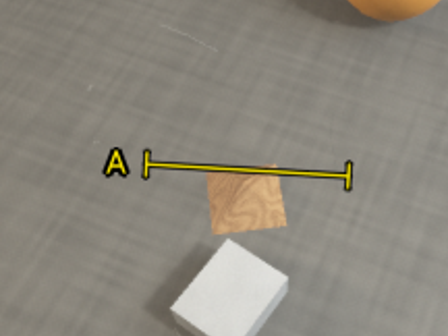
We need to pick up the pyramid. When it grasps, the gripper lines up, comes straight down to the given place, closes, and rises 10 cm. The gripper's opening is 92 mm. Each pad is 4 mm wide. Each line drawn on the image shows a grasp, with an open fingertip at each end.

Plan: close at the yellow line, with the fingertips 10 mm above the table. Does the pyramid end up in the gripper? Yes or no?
No
